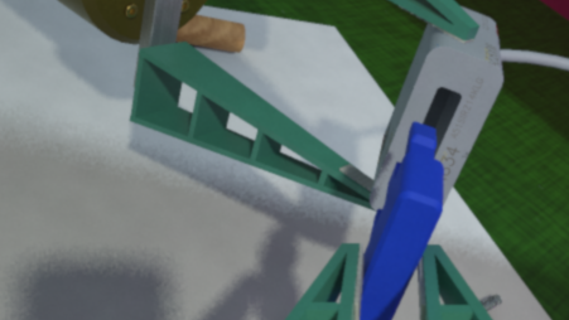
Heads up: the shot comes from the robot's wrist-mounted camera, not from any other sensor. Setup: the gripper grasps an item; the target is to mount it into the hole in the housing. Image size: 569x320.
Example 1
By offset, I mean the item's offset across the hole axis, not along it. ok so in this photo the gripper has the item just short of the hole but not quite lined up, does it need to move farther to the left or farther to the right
farther to the right
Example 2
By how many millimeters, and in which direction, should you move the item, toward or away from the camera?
2.7 mm away from the camera
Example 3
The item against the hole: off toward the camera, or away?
toward the camera
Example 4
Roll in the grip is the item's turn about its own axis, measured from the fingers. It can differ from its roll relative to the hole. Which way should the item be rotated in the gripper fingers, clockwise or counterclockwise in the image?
Counterclockwise
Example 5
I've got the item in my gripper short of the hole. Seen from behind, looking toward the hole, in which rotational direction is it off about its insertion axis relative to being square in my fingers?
Clockwise
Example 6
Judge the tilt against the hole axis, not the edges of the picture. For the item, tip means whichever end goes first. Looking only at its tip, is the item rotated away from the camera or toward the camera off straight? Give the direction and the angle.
Away from the camera, 2°
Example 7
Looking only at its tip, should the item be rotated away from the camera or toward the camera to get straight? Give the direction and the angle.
Toward the camera, 2°
